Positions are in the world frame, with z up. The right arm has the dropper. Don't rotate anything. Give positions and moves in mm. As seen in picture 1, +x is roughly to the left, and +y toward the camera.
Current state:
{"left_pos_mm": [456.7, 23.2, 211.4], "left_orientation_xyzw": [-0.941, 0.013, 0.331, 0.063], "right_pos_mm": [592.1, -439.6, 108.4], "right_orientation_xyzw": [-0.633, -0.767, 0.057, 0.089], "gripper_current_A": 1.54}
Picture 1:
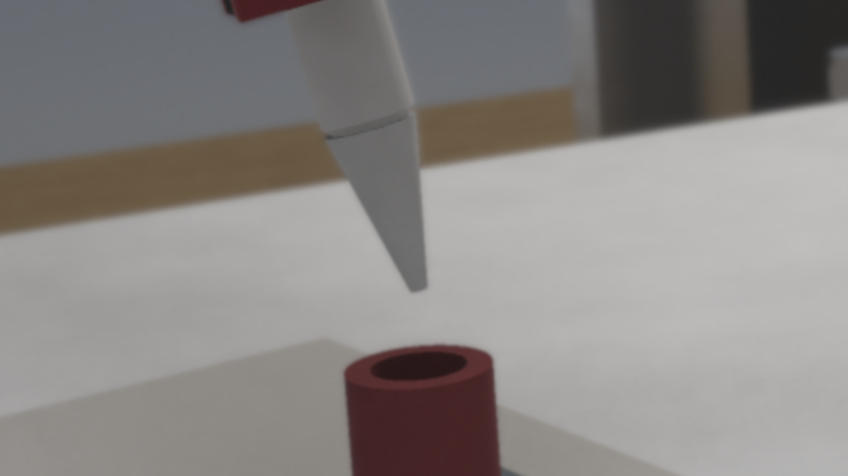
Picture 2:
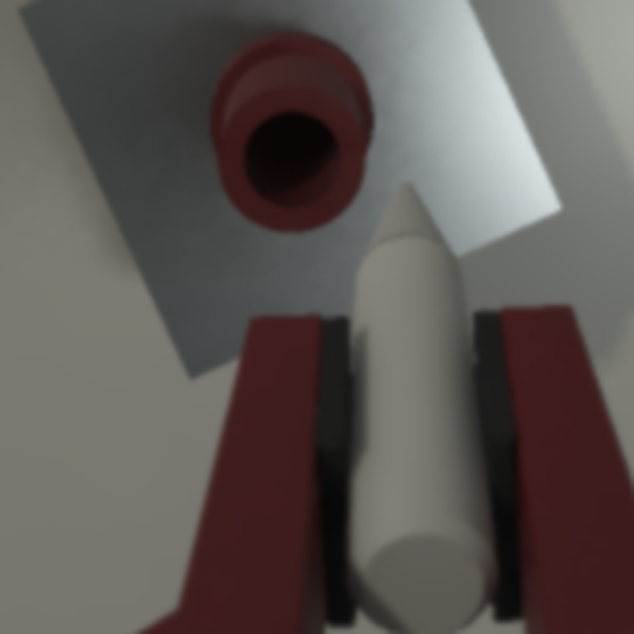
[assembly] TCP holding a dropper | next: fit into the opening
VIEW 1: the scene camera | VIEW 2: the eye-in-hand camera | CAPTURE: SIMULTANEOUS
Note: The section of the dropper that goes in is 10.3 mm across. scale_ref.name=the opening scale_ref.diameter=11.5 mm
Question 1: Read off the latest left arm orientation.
[-0.941, 0.013, 0.331, 0.063]
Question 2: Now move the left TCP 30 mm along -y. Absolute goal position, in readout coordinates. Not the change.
[456.7, -6.8, 211.4]
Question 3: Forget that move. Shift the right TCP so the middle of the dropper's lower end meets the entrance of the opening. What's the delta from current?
[1.2, -12.3, -12.3]
